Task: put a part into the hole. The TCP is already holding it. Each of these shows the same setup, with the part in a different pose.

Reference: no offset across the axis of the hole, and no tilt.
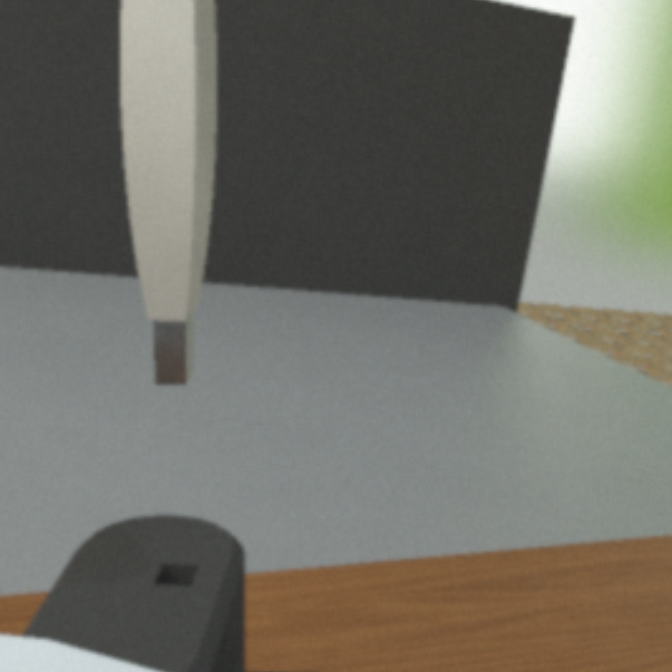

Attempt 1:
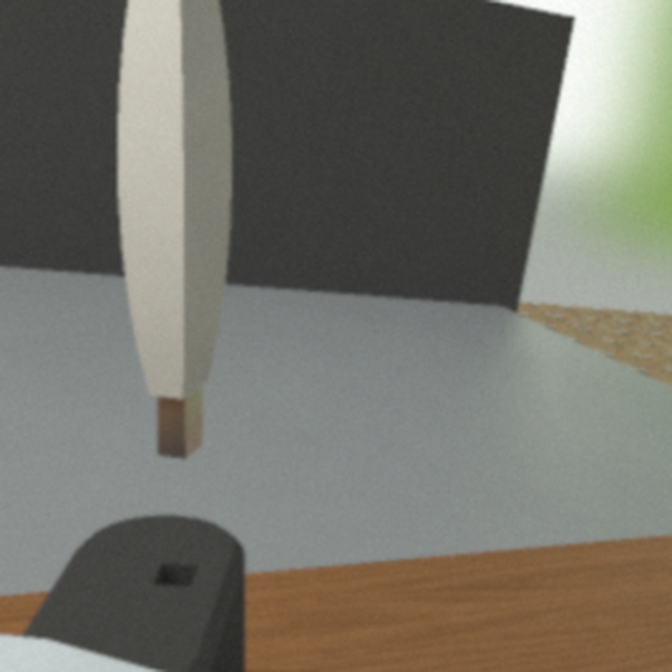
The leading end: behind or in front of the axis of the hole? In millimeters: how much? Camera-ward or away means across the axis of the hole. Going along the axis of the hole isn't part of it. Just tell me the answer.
3 mm behind
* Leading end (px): (180, 450)
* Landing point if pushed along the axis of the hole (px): (181, 557)
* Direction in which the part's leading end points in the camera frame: [0.00, 0.99, 0.15]

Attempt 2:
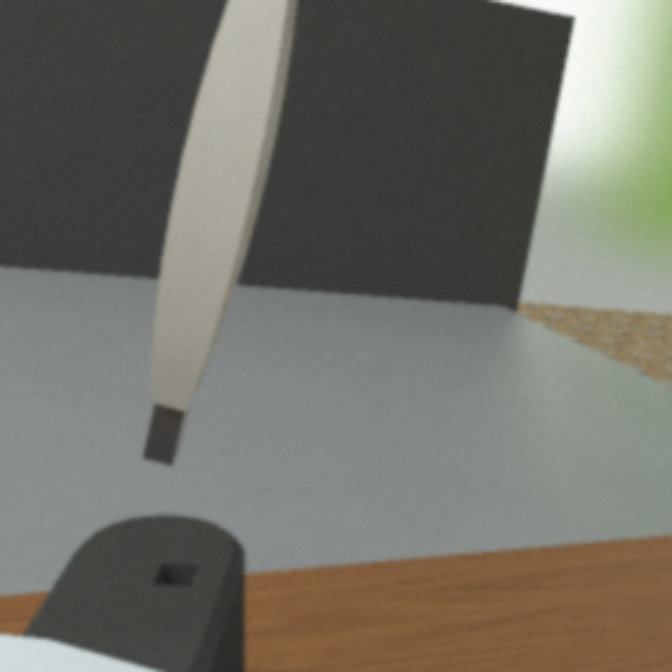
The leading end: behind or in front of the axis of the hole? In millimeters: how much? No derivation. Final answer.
2 mm behind
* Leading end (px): (161, 453)
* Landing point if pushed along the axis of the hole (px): (163, 566)
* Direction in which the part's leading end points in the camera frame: [-0.23, 0.94, 0.25]

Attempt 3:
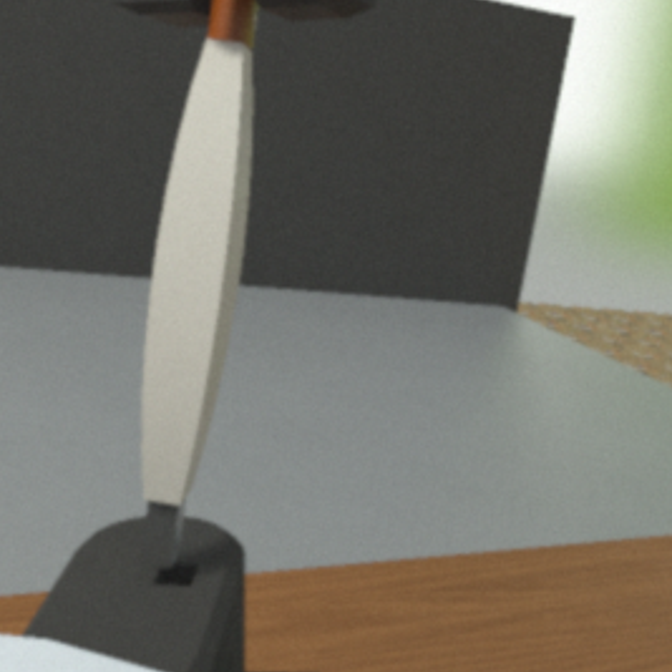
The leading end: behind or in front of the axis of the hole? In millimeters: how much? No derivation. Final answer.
0 mm
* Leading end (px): (159, 560)
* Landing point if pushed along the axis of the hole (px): (159, 573)
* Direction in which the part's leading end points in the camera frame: [-0.14, 0.99, 0.01]

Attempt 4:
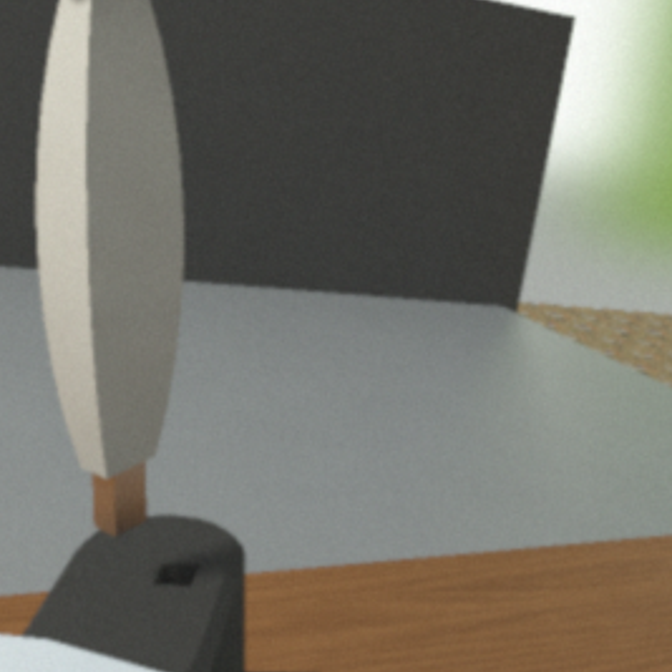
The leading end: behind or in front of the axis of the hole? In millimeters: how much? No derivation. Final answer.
1 mm in front
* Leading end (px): (120, 524)
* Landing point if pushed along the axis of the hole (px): (121, 583)
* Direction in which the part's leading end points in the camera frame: [-0.01, 0.97, 0.24]

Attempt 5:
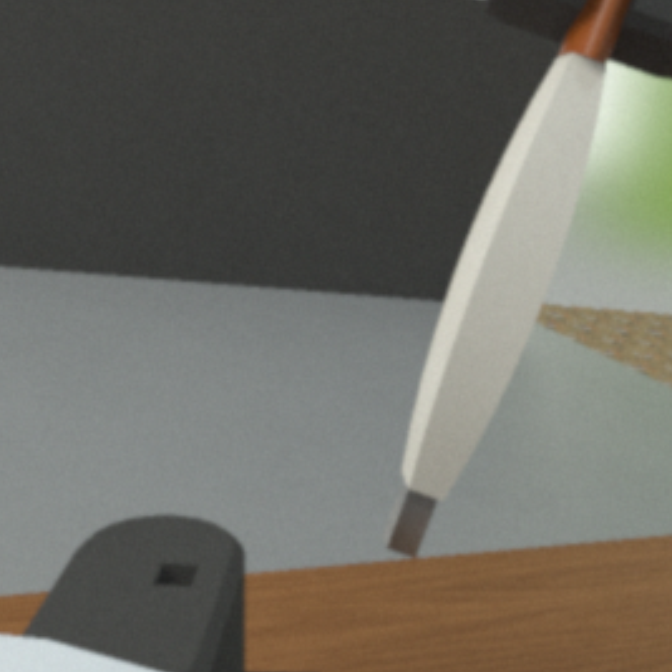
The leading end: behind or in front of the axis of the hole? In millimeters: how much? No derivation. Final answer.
1 mm behind
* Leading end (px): (398, 546)
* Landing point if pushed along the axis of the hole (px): (398, 569)
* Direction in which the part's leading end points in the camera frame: [-0.35, 0.94, 0.04]

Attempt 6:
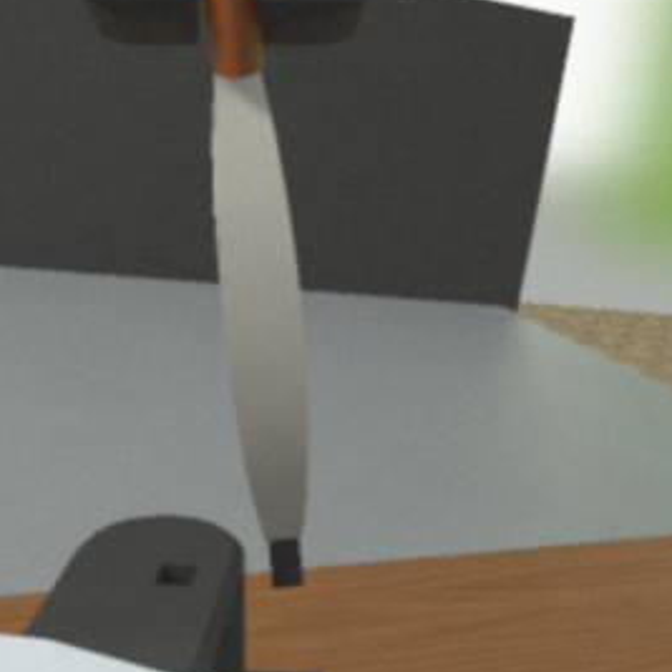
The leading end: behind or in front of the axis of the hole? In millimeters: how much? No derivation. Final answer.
2 mm in front
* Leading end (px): (286, 574)
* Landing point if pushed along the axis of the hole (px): (286, 581)
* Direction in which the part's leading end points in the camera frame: [0.08, 0.93, 0.36]

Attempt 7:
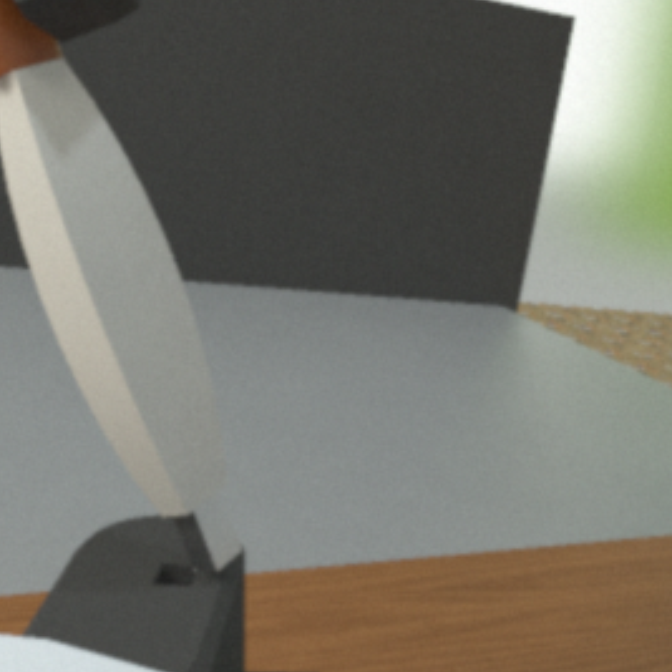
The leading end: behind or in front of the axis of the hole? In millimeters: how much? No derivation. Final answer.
1 mm in front
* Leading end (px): (219, 561)
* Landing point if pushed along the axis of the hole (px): (219, 575)
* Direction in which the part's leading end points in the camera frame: [0.35, 0.93, 0.09]
